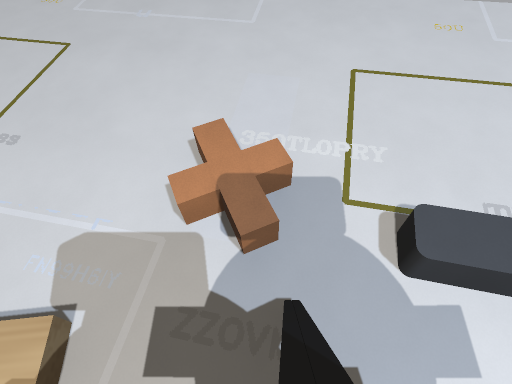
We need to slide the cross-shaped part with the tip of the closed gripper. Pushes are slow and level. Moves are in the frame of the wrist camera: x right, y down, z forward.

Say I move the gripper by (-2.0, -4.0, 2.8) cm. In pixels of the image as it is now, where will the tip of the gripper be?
(245, 205)

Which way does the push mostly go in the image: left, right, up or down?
up

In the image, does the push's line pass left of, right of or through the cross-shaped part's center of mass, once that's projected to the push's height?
Through it

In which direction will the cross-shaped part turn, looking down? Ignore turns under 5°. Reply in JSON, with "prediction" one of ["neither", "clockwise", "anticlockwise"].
{"prediction": "neither"}

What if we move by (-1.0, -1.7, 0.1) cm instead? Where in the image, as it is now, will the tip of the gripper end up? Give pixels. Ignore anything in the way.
(268, 263)
